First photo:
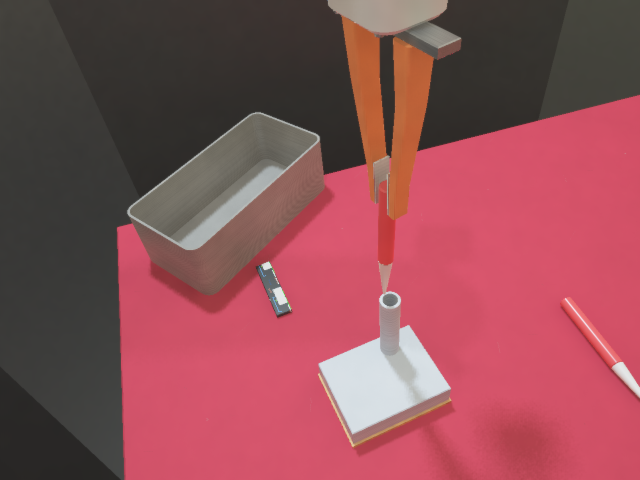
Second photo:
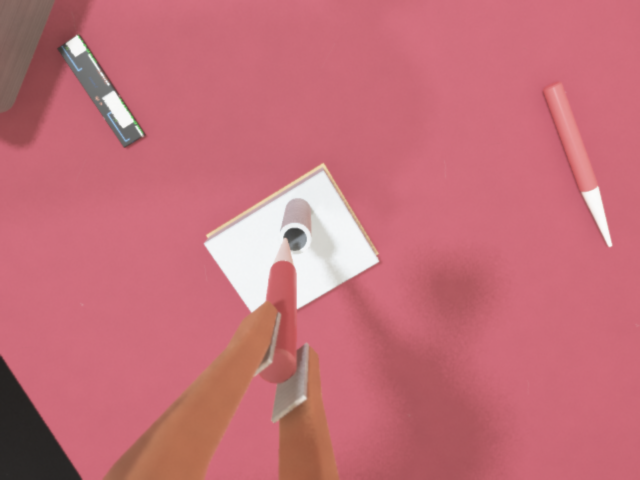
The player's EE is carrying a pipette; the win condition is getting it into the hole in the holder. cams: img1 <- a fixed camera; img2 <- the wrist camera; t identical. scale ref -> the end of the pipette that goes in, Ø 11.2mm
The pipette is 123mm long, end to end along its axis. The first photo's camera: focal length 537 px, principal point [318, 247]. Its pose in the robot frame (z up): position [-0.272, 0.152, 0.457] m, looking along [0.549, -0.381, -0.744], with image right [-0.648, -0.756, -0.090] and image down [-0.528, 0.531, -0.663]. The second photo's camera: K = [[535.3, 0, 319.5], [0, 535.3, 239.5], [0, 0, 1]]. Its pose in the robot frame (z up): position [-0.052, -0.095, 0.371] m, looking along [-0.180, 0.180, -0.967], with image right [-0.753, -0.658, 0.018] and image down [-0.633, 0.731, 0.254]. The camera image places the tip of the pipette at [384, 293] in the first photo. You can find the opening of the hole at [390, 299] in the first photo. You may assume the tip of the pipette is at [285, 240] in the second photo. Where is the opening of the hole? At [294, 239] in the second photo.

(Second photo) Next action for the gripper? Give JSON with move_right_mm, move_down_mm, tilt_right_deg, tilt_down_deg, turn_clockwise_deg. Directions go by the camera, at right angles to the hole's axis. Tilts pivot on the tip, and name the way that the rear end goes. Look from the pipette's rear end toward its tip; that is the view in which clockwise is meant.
{"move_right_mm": 4.8, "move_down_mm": 1.2, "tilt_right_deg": -1, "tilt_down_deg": -3, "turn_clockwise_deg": 0}
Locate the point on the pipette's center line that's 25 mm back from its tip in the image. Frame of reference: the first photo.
[384, 275]
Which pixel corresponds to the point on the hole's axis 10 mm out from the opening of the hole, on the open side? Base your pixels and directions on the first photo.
[390, 292]
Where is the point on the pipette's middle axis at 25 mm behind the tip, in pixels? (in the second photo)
[284, 256]
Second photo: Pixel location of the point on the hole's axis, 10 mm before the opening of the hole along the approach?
[294, 244]
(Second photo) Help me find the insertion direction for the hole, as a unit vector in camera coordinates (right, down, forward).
[-0.02, -0.25, 0.97]
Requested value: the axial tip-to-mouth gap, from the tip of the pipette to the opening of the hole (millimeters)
6.5
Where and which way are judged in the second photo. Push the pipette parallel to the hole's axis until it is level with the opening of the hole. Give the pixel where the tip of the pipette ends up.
[285, 236]
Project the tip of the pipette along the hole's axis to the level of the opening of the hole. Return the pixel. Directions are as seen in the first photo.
[384, 298]
